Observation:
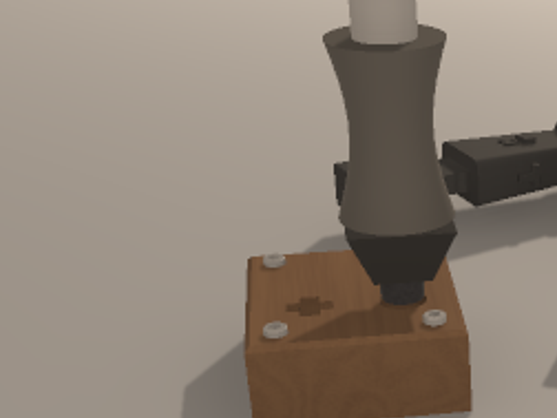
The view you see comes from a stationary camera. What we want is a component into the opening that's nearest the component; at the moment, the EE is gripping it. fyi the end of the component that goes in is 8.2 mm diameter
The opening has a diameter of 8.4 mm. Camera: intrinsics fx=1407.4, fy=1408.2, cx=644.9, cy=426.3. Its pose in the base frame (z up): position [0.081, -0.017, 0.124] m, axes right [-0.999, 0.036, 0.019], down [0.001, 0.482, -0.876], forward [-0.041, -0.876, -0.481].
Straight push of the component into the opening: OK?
Yes. It's lined up and straight, so slide it straight in.

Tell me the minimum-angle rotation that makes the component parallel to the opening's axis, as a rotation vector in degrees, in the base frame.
[0, 0, 0]

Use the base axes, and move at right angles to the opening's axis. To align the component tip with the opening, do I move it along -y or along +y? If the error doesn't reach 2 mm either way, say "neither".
neither

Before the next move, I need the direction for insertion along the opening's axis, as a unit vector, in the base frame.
[0.00, 0.00, -1.00]

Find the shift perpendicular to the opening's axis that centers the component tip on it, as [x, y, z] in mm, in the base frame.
[0.1, 0.0, 0.0]
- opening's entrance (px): x=402, y=299
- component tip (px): x=402, y=296
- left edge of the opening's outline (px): x=380, y=300
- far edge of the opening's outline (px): x=402, y=290
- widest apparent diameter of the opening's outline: 45 px
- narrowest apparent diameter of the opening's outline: 18 px
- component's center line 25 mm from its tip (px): x=394, y=168
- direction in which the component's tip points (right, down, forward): [-0.02, 0.88, 0.48]
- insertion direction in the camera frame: [-0.02, 0.88, 0.48]
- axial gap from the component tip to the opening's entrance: 1 mm
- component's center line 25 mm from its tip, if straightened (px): x=394, y=168
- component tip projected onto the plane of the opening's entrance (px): x=403, y=299
